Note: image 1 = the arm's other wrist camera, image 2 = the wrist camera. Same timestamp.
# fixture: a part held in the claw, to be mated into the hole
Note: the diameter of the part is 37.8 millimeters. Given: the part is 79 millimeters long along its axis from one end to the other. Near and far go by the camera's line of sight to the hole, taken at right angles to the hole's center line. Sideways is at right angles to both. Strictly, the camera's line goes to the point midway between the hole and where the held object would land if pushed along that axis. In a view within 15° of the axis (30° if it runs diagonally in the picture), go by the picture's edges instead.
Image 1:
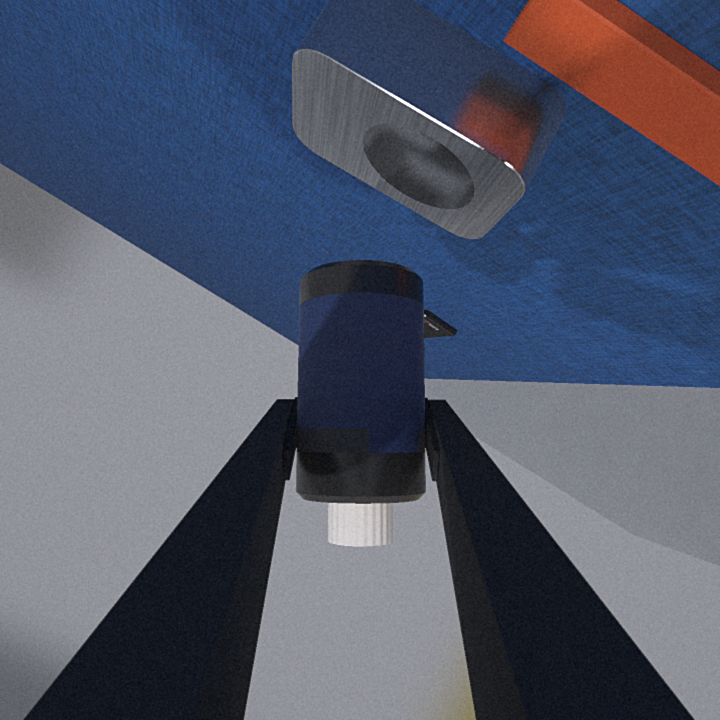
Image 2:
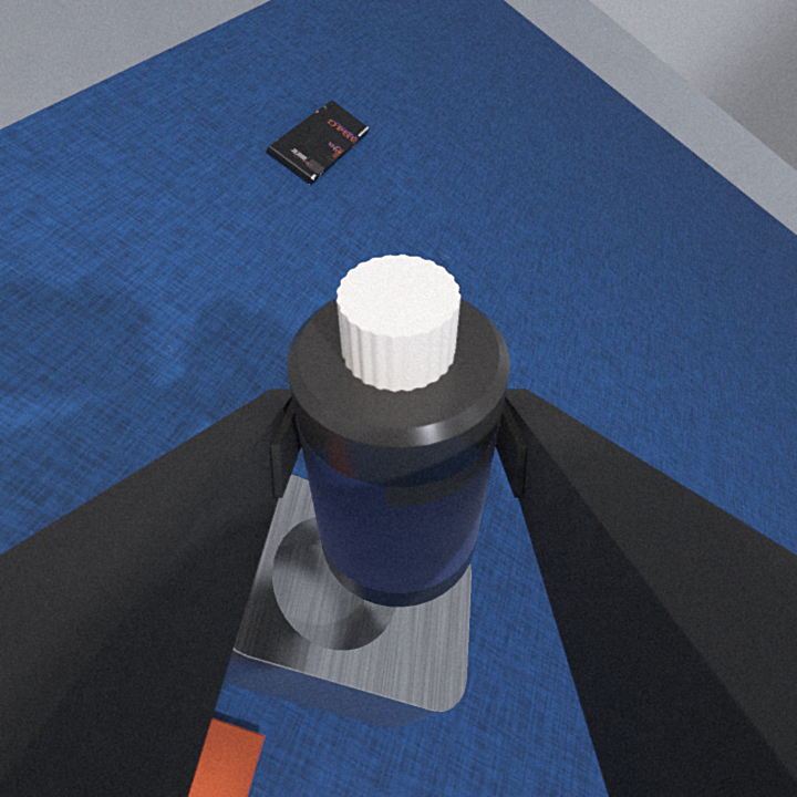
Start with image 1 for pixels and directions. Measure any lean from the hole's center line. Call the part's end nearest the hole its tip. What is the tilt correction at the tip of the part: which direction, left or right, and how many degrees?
Right, 29°

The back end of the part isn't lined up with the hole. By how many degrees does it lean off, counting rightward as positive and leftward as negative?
+29°

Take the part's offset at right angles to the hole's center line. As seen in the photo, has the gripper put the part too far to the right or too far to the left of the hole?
It has put it too far to the right.

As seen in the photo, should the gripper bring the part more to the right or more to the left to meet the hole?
It should bring it more to the left.

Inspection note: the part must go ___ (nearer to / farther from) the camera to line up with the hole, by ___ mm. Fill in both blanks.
Farther from, 4.5 mm
